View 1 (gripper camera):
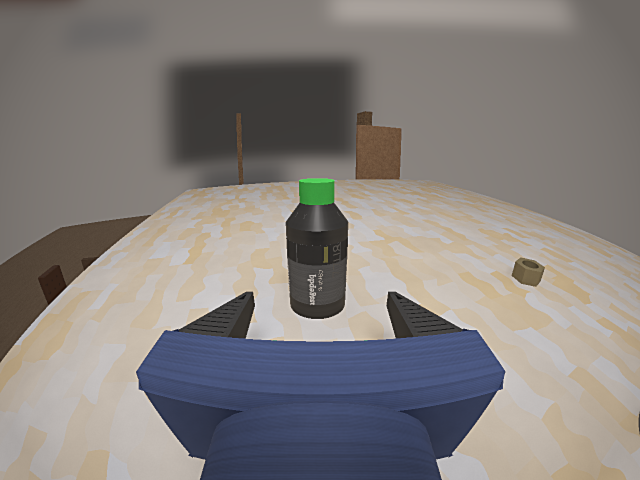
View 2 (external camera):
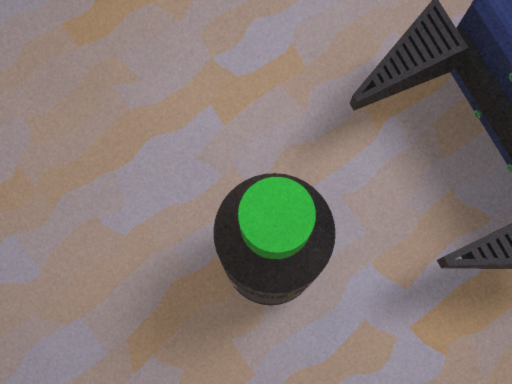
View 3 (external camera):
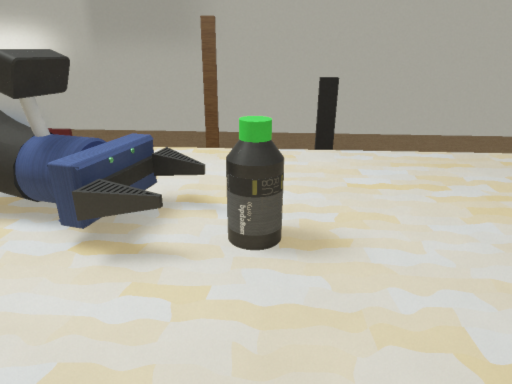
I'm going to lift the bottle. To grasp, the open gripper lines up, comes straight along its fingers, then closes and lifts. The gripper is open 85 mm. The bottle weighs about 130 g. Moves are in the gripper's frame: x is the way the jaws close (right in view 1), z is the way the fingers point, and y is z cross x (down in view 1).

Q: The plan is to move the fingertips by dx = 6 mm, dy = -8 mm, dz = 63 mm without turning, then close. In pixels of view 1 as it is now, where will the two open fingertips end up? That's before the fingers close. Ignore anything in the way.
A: (276, 249) and (377, 249)

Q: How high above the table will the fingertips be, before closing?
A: 56 mm

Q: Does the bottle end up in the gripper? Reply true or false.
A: true

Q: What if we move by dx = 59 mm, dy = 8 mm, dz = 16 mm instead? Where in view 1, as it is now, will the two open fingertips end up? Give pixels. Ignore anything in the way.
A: (345, 296) and (455, 291)

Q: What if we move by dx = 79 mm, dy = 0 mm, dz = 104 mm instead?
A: (357, 241) and (436, 241)
